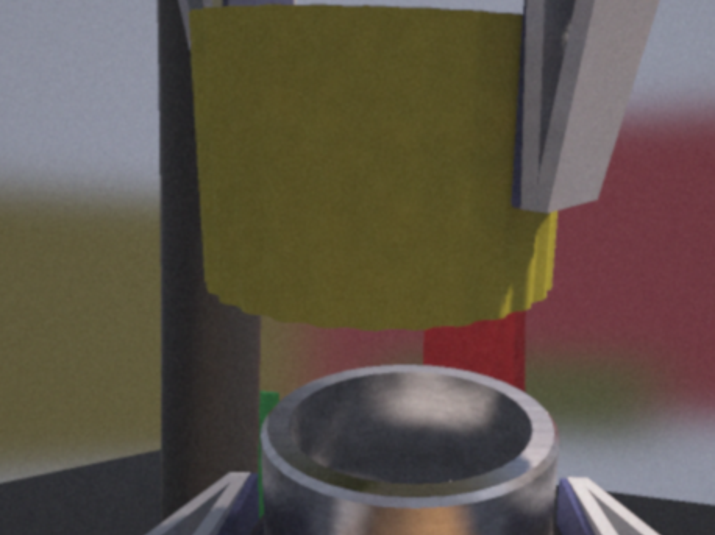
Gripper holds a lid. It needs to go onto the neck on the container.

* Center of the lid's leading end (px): (380, 273)
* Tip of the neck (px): (411, 419)
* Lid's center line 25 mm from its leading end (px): (382, 65)
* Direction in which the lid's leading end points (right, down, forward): [-0.03, 0.96, 0.29]
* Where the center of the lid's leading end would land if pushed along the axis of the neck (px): (379, 400)
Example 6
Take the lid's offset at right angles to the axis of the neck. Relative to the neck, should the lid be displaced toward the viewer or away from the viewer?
Toward the viewer
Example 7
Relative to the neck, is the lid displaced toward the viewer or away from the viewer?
Away from the viewer
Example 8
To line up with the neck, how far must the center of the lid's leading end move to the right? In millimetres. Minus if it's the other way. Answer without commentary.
4.1
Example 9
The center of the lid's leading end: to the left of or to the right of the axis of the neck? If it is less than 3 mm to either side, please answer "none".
Left
